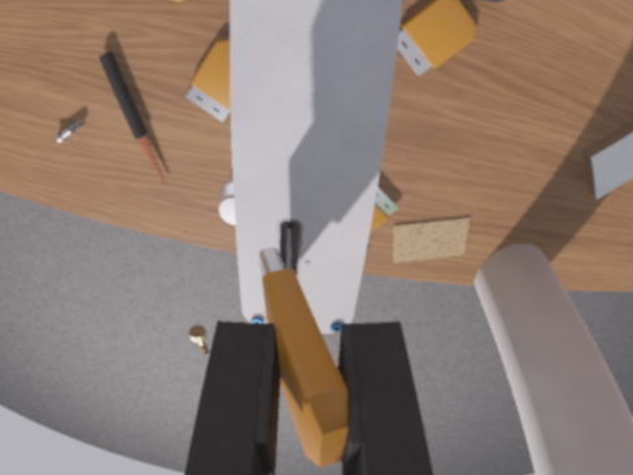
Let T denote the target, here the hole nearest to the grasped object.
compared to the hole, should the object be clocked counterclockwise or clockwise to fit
clockwise

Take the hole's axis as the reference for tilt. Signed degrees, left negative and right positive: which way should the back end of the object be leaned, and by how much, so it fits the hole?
-19.7°

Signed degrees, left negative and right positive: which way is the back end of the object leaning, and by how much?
+19.7°

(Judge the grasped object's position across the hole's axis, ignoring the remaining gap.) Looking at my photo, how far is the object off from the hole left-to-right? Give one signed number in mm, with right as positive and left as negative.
-4.3 mm

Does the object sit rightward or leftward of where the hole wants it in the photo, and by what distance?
Leftward, 4.3 mm

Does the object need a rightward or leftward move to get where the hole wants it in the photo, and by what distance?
Rightward, 4.3 mm
